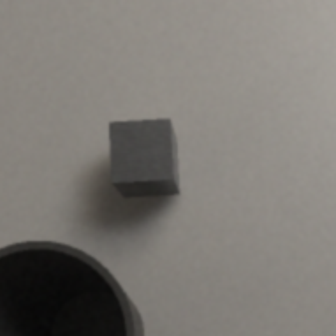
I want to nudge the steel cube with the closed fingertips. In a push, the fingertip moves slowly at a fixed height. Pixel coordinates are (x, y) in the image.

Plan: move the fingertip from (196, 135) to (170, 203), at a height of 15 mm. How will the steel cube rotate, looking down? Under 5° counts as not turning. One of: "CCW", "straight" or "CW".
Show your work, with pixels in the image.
In the image, it goes mostly down.
The center of mass is at (146, 160).
The push's line passes right of the center of mass.
Pushing down, right of the center of mass, turns it clockwise.
Answer: CW
